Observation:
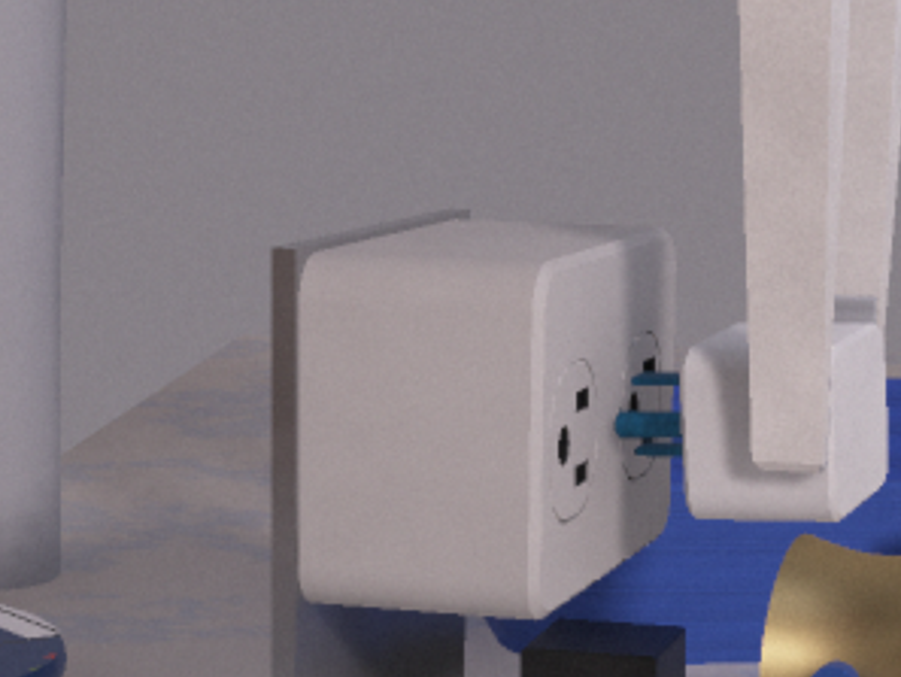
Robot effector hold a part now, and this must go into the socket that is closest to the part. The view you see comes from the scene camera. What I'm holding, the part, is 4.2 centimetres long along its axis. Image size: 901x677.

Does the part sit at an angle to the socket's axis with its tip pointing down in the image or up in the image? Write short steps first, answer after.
Tip at (628, 418)
30 mm back along its center line: (791, 419)
If it were straight, that would be at (794, 428)
The difference has a component of 8.5 px up in the image
At about 5.73 px/mm, that's 8.5 / 5.73 = 1.5 mm
Its rear end leans asin(1.5 / 30) = 3° that way, so its tip points down in the image
Final answer: down
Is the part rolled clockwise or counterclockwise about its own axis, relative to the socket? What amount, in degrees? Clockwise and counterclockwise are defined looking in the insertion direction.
counterclockwise, 3 degrees
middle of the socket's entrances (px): (641, 405)
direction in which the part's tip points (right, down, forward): [-0.93, -0.02, 0.36]
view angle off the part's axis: 71 degrees
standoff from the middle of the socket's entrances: 1.7 mm
